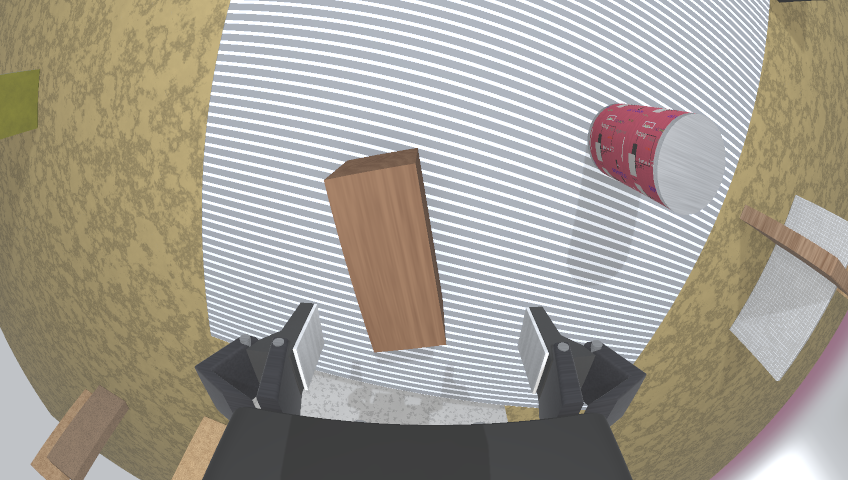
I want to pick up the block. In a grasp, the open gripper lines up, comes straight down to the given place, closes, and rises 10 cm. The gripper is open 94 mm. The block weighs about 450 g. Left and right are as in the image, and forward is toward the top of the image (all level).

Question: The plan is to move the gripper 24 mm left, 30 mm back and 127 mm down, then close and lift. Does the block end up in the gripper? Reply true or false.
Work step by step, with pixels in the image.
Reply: Open fingertips: (338, 258) and (450, 260)
Their height above the table: 47 mm
Way in: clear.
The fingers overlap it by 28 mm from their tips.
Width at the pads: 68 mm
Once gripped, the pads press on it about 10° from head-on.
Weight: about 450 g
Center of mass: (394, 251), 4 mm horizontally from the middle of where it's gripped
The pads can hold that.
Answer: true

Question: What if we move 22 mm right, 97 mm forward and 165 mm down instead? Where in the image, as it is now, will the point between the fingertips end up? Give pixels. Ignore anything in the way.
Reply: (449, 100)

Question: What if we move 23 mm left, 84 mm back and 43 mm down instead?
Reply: (390, 380)

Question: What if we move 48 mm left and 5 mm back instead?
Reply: (321, 333)

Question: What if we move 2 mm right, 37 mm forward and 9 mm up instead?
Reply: (425, 265)

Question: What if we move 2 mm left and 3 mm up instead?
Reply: (416, 333)

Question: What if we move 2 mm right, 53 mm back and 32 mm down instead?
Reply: (424, 361)

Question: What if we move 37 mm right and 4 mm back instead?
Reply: (499, 333)

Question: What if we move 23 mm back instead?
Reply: (421, 364)
